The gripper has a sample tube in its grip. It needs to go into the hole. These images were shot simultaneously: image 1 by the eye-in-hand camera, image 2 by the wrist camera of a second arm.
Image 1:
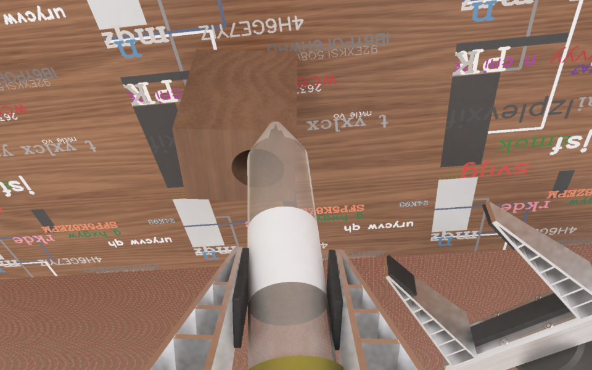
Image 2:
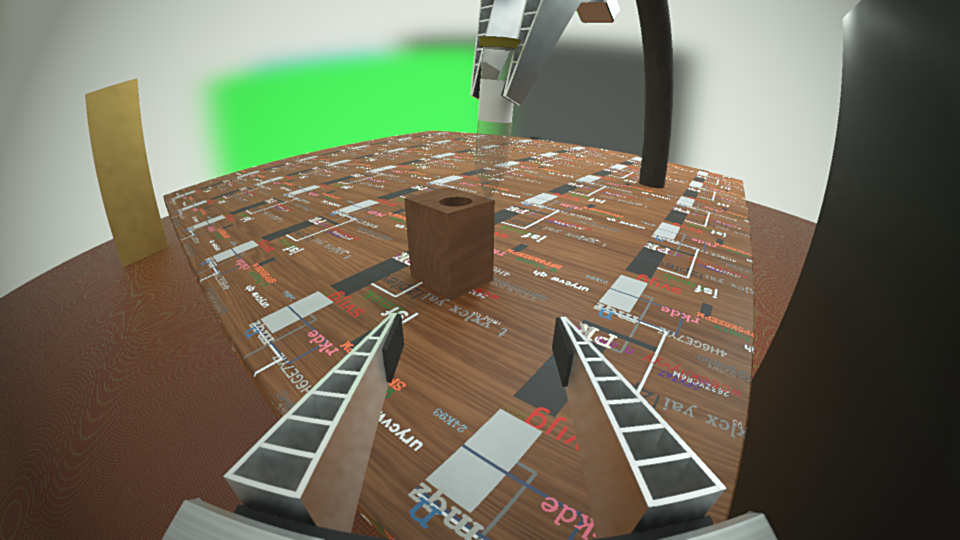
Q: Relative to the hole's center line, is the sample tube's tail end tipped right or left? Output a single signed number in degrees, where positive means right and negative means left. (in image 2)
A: 4
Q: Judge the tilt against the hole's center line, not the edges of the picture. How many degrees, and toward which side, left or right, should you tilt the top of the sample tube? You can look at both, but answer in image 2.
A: 4 degrees, left
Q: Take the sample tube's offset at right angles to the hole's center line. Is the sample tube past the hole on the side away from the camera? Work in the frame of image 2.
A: Yes
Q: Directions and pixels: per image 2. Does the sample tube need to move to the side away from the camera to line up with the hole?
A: No
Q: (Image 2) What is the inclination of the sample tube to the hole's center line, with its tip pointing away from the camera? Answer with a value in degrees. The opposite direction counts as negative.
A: 3
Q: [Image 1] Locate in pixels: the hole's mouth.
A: (257, 169)
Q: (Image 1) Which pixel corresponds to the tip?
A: (275, 127)
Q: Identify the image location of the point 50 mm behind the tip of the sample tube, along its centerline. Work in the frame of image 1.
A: (281, 206)
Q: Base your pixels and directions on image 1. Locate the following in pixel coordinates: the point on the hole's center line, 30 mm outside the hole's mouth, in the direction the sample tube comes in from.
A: (253, 214)
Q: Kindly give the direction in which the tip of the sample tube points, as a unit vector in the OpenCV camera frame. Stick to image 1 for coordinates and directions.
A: [-0.07, -0.70, 0.71]
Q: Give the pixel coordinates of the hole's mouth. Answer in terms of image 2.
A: (455, 201)
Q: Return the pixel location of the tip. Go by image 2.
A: (488, 196)
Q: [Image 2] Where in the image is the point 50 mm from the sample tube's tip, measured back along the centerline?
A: (493, 135)
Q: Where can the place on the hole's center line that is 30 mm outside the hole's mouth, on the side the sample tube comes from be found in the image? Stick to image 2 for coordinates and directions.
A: (455, 163)
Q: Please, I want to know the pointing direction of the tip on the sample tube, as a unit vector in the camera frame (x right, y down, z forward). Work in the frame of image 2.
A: [-0.07, 0.86, 0.51]
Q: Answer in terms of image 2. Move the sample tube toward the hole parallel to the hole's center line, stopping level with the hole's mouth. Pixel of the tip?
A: (488, 197)
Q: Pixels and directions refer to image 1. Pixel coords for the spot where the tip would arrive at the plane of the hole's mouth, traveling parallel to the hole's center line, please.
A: (275, 126)
